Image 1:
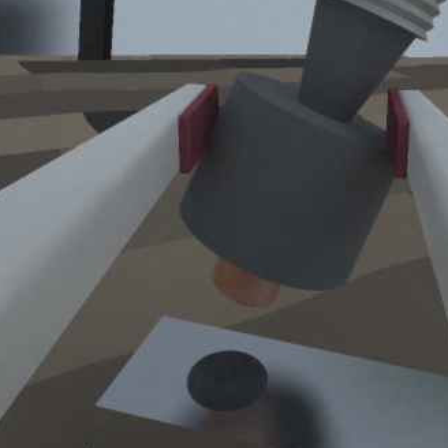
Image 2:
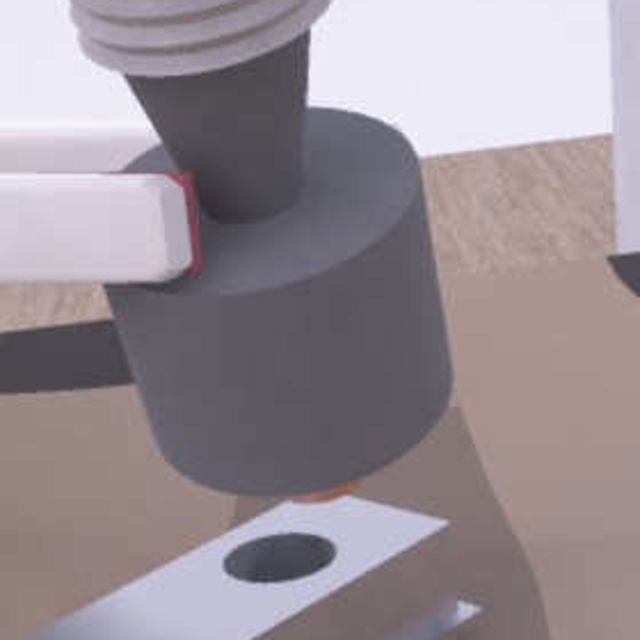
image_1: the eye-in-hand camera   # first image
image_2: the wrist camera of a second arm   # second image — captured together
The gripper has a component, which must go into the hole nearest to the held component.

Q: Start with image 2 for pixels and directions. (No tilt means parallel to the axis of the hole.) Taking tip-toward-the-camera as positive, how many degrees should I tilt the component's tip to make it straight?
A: 18 degrees
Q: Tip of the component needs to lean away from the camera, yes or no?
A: No
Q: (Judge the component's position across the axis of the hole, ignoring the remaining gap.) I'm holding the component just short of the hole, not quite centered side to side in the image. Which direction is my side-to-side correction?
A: Leftward.
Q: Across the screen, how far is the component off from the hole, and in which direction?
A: 8 mm to the right
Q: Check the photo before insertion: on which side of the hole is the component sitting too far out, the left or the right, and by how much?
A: The right, 8 mm
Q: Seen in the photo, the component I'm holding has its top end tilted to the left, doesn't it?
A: Yes
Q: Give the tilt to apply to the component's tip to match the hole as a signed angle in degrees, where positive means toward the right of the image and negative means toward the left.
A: -5°
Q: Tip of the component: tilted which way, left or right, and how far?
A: 5° to the right
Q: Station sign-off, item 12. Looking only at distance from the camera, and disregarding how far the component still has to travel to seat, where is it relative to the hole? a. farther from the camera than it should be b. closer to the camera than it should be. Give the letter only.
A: b
